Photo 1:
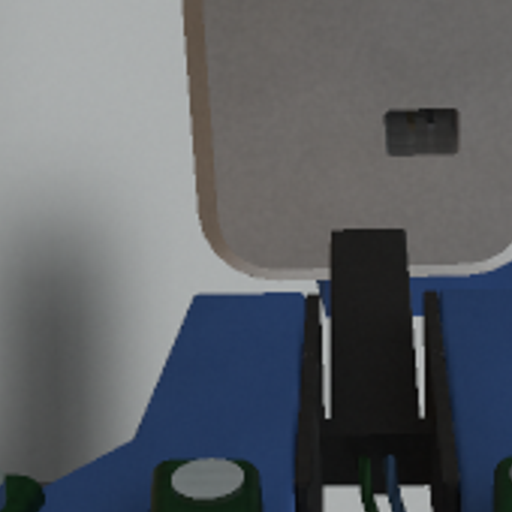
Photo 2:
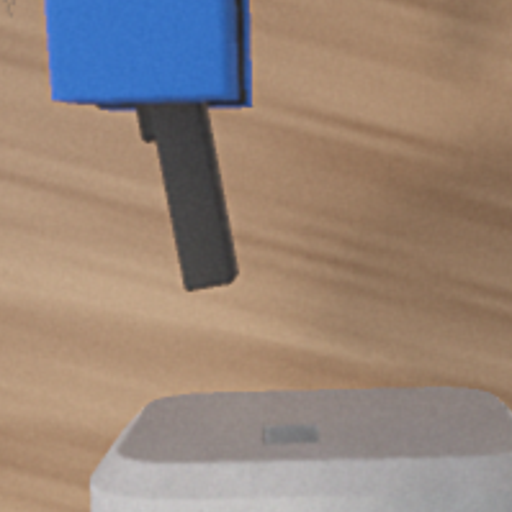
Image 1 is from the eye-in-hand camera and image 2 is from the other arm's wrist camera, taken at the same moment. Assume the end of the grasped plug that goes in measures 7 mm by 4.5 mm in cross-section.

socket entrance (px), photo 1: [422, 132]
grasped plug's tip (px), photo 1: [368, 247]
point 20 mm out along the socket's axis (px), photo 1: [432, 208]
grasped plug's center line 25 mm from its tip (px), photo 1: [374, 419]
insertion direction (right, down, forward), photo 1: [0.05, -0.29, 0.96]
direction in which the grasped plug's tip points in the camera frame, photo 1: [0.03, -0.43, 0.90]
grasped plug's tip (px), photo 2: [213, 284]
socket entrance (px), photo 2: [290, 434]
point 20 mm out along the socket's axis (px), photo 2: [283, 204]
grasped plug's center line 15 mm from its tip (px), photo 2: [181, 118]
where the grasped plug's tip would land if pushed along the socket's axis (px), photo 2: [218, 422]
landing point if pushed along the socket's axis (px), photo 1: [367, 196]

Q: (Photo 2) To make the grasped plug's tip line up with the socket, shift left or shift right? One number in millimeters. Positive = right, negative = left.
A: 6.4

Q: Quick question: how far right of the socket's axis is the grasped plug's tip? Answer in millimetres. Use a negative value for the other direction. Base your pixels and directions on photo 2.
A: -6.4

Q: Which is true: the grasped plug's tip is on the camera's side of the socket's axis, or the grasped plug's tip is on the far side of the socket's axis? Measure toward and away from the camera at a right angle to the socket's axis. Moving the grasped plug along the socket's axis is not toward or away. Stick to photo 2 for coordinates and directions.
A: far side

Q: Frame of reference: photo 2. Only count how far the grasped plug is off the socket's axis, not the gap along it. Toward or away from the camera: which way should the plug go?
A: Toward the camera

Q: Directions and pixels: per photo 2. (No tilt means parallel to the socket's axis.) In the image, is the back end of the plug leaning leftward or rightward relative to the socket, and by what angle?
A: Leftward, 9°

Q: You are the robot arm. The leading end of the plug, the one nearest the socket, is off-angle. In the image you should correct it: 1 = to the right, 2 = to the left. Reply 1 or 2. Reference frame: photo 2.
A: 2
